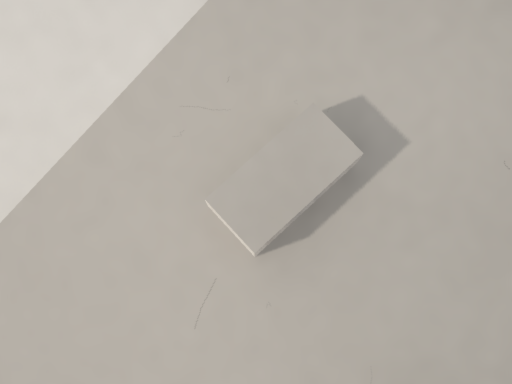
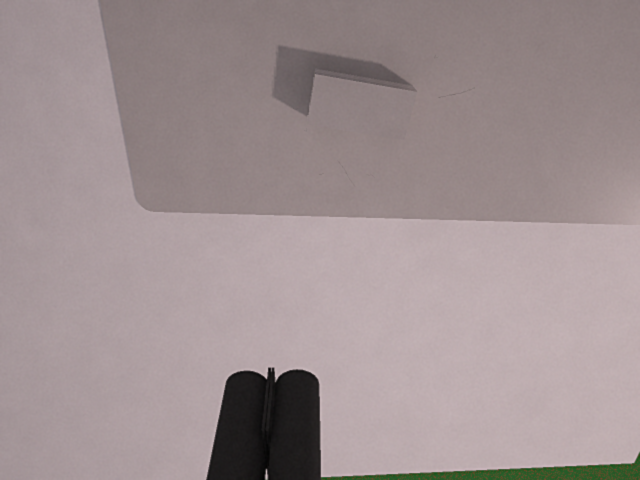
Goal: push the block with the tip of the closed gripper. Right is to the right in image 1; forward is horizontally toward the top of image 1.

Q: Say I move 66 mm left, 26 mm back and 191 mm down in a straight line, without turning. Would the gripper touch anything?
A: No.
